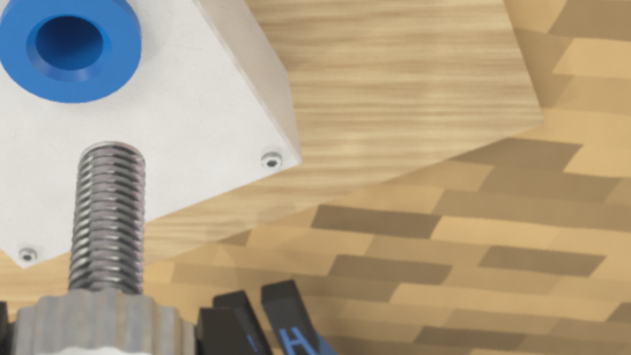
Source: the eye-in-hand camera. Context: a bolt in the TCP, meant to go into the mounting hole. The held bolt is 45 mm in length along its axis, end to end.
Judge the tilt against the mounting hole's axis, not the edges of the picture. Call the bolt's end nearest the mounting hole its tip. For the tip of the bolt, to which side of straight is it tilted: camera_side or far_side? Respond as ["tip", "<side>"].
["tip", "camera_side"]
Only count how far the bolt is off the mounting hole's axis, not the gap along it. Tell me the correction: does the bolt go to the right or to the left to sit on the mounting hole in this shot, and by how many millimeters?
To the left, 9.0 millimeters
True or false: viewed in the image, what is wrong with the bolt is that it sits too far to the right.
True
